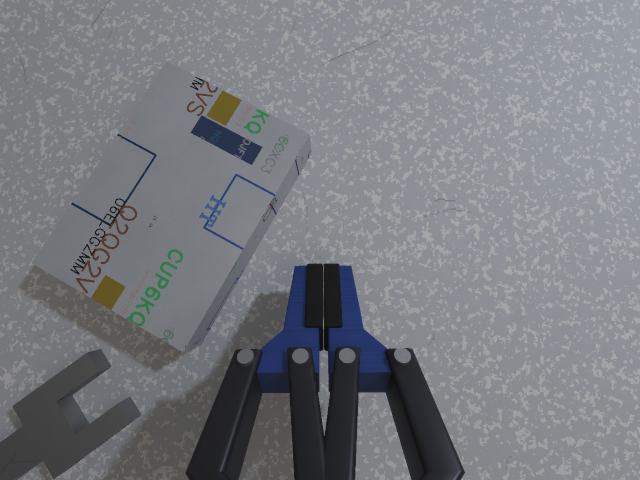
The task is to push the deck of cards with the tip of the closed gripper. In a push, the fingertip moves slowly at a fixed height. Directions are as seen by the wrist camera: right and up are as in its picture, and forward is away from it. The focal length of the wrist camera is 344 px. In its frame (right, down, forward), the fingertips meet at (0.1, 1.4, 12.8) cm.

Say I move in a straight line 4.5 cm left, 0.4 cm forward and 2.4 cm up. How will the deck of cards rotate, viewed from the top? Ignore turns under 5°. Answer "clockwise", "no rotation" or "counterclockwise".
no rotation

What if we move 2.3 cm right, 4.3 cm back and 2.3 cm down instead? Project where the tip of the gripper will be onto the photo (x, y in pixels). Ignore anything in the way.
(417, 390)
